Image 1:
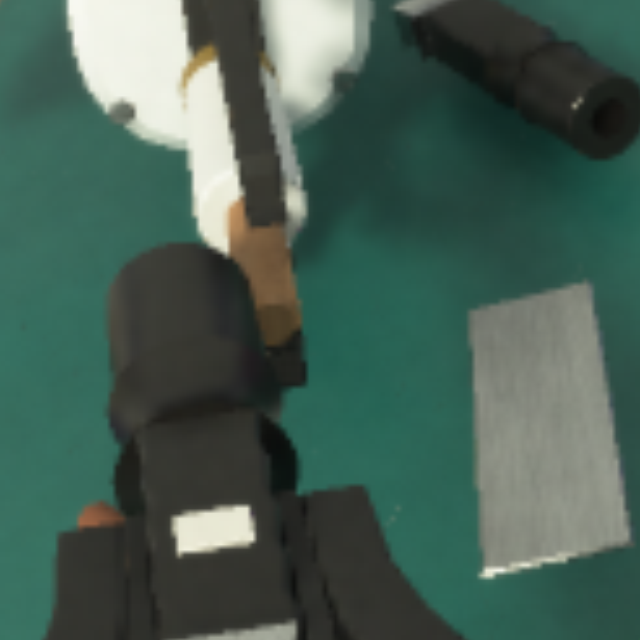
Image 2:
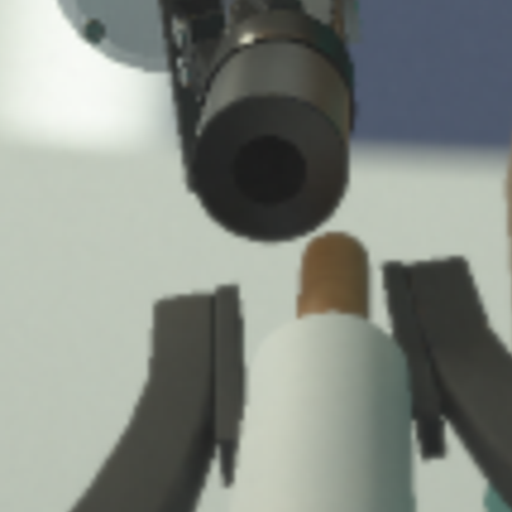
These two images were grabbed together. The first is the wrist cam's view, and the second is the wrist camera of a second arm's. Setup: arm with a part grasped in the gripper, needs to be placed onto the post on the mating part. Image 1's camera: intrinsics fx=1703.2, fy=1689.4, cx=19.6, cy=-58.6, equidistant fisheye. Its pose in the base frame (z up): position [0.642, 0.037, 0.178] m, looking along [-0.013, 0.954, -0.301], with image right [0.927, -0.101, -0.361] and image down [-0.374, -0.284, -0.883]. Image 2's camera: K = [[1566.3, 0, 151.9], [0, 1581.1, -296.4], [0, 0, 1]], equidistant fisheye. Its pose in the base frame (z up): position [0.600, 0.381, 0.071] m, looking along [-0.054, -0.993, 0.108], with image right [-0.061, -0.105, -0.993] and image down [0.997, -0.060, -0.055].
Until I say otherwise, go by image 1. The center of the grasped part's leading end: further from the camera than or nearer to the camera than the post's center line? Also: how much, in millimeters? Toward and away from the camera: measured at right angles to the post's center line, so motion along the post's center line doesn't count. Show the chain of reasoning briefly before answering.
Image 1: leading end at (179,304), post at (271,323)
Image 2: leading end at (269,170), post at (335,259)
Let g be the gap along the axis, d the offset away from image 1's camera, and s the offset to the right in image 1
s ≈ -10.6 mm
In image 1 it looks -4.2 mm out along the axis: 0.56 g + 0.83 d + 0.04 s = -4.2
In image 2 it looks -7.6 mm across the axis (right is positive): 0.99 d + 0.16 s = -7.6
Solving: g = 2.1 mm, d = -6.0 mm
=> nearer, 6.0 mm
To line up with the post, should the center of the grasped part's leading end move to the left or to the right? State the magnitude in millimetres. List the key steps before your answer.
Leading end at (179,304), post at (271,323)
Gap along the axis ≈ 2.1 mm
Pushed straight on, it lands at (178,295)
Its miss has a component of 88.4 px to the left
Scale that way ≈ 8.3 px/mm
Offset = 88.4 / 8.3 = 10.7 mm
=> right, 10.7 mm
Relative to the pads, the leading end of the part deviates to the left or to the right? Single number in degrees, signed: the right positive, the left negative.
0
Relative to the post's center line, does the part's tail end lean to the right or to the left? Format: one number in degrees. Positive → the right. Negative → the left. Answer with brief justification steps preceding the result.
Leading end at (179,304)
50 mm back along its center line: (221,577)
If it were straight, that would be at (202,585)
The difference has a component of 19.7 px to the right
At about 10.66 px/mm, that's 19.7 / 10.66 = 1.8 mm
Its tail end leans asin(1.8 / 50) = 2° that way, so its leading end points to the left
=> 2
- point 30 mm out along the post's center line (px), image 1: (297,475)
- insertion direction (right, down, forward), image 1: [0.03, -0.35, 0.94]
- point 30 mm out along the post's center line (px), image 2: (339,159)
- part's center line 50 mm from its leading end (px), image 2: (287,49)
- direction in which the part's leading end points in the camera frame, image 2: [-0.12, 0.05, -0.99]
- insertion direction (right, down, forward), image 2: [-0.13, 0.09, -0.99]
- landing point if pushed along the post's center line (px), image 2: (268,177)
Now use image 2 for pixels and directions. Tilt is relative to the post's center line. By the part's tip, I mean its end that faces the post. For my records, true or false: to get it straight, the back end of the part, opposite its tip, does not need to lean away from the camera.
True
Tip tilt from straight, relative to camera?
2° toward the camera.
